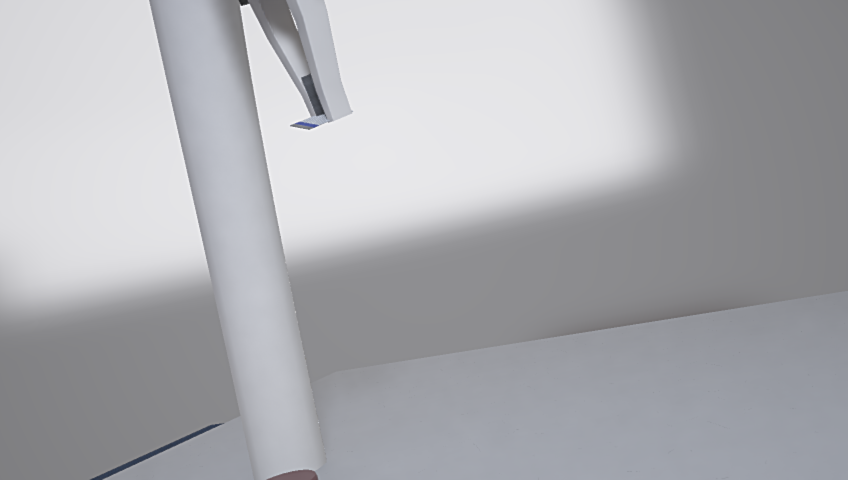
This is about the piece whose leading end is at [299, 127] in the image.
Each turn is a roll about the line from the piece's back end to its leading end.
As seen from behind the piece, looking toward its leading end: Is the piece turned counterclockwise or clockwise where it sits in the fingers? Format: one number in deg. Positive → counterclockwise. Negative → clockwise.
19.1
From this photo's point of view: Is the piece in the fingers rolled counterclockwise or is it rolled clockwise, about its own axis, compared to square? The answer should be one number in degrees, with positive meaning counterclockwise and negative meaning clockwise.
-19.1
